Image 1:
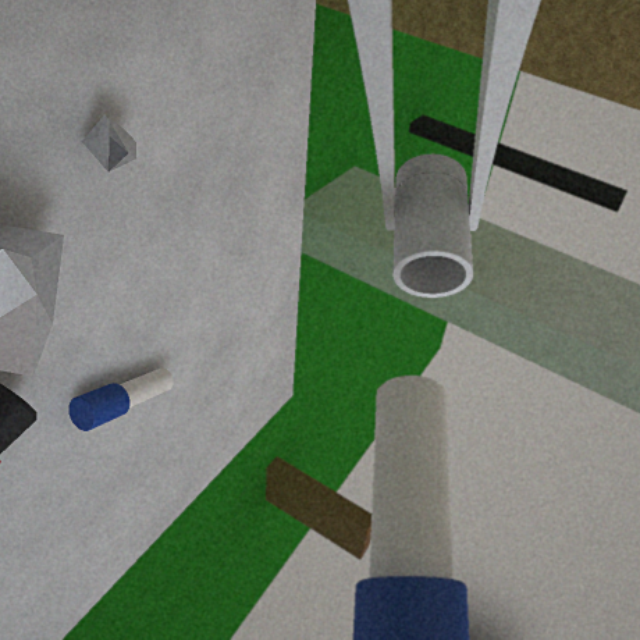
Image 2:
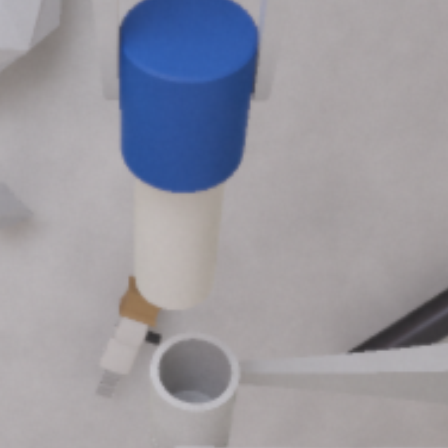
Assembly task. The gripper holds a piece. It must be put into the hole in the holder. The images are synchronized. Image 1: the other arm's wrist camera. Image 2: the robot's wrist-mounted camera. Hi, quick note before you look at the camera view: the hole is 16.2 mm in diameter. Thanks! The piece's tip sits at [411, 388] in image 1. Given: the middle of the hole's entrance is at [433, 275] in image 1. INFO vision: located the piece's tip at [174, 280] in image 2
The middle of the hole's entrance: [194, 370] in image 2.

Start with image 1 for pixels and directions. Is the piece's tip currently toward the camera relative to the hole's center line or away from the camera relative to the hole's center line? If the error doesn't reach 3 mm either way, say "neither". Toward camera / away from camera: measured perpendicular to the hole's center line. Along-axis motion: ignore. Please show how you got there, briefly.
Image 1: tip at [411, 388], hole at [433, 275]
Image 2: tip at [174, 280], hole at [194, 370]
Let g be the gap along the axis, d the offset away from image 1's camera, and s the offset to the right in image 1
s ≈ -5.2 mm
In image 1 it looks 25.3 mm out along the axis: 0.82 g + 0.58 d + 0.01 s = 25.3
In image 2 it looks -5.8 mm across the axis (right is positive): -0.99 d + 0.15 s = -5.8
Solving: g = 27.3 mm, d = 5.1 mm
So: Away

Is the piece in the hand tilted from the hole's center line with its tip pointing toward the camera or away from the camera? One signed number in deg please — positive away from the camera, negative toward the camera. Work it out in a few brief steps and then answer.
If it were straight, the piece would be seen about 66° from end-on
It's seen about 66° from end-on
Its tail end leans 66 - 66 = 0°
So: 0

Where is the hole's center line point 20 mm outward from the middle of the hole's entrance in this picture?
[434, 348]

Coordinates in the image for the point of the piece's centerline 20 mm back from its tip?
[411, 478]

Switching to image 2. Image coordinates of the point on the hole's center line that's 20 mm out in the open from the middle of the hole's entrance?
[199, 321]

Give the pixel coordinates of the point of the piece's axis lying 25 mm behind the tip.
[178, 201]

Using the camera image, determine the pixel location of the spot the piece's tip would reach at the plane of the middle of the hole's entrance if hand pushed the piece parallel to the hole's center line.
[170, 350]

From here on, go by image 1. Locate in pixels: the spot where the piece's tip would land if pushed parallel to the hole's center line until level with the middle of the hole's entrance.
[412, 287]

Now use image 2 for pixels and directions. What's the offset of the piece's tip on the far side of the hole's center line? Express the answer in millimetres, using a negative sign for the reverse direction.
4.5
